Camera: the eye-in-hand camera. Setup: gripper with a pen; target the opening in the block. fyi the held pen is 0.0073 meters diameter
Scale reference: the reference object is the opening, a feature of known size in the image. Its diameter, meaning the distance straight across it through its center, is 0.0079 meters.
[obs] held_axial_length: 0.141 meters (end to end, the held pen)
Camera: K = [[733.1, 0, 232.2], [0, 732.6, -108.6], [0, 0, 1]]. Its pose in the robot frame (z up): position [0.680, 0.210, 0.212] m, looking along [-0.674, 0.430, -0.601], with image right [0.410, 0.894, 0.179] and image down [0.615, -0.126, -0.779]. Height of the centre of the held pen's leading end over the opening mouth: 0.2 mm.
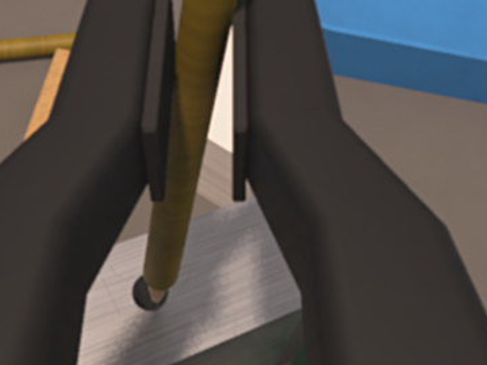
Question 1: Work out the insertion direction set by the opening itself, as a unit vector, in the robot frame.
[0.00, 0.00, -1.00]
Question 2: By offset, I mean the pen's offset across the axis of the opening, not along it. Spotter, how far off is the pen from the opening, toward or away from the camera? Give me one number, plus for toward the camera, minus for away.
+2.5 mm
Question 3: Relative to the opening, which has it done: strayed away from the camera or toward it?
toward
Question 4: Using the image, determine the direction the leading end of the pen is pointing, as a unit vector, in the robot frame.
[0.01, 0.03, -1.00]
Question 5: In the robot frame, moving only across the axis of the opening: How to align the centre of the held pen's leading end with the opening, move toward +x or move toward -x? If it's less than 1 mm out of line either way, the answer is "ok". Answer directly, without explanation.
-x
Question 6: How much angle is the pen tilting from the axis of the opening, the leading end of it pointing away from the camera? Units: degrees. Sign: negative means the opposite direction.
+0.5
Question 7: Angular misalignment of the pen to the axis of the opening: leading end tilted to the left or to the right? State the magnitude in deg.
Right, 2.0 degrees
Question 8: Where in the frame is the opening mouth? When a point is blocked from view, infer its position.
(150, 291)
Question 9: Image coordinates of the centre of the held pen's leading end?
(154, 305)
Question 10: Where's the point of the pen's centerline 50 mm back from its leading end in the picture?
(177, 177)
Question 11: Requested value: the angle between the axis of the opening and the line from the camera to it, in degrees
23.9 degrees
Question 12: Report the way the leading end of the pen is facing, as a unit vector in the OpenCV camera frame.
[-0.14, 0.78, 0.61]
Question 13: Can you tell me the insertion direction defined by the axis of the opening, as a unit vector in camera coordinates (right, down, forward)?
[-0.18, 0.78, 0.60]
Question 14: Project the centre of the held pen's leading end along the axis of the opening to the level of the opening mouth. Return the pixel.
(154, 305)
